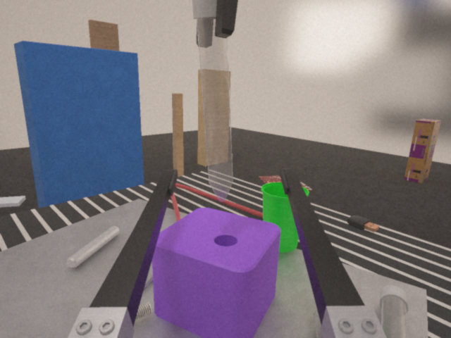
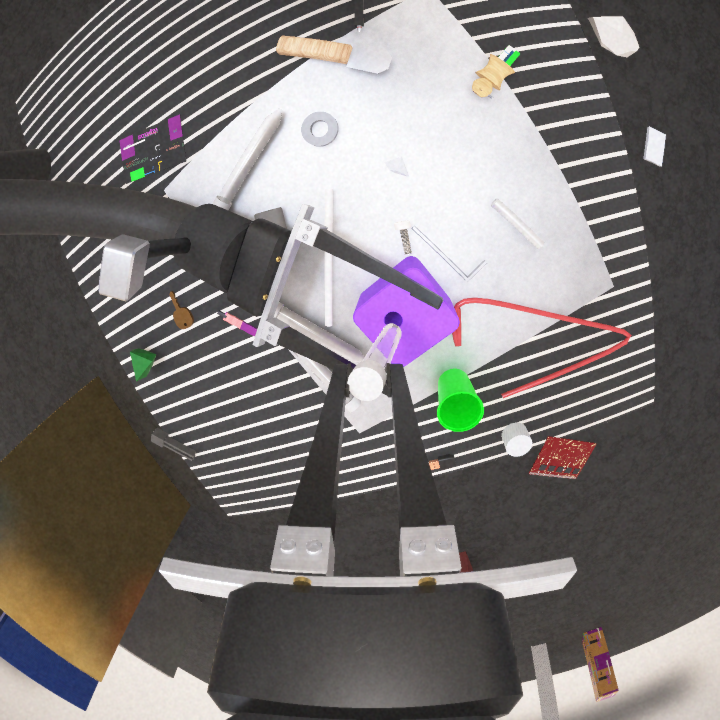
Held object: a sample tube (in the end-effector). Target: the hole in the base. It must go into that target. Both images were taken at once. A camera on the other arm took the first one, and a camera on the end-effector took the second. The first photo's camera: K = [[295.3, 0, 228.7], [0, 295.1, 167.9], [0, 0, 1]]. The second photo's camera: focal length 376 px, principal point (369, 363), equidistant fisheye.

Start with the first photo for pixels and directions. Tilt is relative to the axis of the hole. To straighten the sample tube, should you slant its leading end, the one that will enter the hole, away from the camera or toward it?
toward
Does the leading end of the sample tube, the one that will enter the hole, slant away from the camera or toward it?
away
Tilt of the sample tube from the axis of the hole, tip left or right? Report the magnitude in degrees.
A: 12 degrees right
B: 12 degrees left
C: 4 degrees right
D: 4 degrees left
C
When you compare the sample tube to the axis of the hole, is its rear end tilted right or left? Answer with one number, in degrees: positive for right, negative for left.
-4
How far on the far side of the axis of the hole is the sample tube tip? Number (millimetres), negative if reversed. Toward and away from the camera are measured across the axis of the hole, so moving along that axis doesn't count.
0
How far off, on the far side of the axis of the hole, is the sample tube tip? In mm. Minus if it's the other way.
0
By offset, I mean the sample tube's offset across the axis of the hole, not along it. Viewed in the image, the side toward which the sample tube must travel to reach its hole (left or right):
Right
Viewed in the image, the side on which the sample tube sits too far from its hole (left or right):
Left
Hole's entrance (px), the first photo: (225, 239)
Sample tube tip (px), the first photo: (222, 200)
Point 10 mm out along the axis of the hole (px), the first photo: (226, 226)
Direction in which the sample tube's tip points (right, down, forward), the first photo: [0.04, 0.91, 0.41]
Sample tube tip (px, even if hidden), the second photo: (393, 329)
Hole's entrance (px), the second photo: (393, 320)
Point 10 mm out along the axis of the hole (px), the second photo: (393, 324)
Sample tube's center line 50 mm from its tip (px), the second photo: (384, 347)
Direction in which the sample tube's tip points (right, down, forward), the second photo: [0.18, -0.32, 0.93]
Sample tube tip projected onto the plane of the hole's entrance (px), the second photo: (394, 317)
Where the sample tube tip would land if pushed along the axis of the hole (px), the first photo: (221, 239)
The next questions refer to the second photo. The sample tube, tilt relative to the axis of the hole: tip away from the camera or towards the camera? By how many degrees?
Away, 7 degrees
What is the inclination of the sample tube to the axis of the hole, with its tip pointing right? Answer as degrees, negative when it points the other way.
+6
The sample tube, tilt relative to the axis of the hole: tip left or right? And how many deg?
Right, 6 degrees
